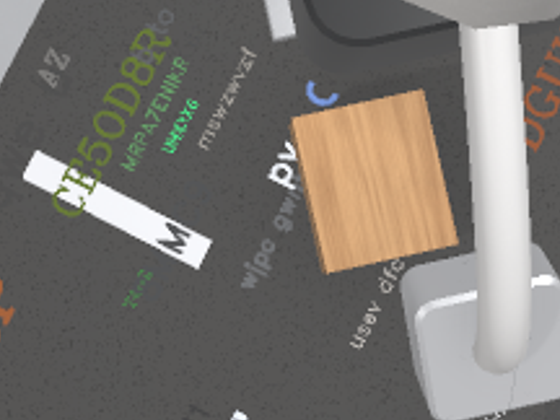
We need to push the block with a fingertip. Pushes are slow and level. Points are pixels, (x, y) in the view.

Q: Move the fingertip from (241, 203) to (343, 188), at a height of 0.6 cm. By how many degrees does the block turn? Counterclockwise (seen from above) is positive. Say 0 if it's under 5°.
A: 0
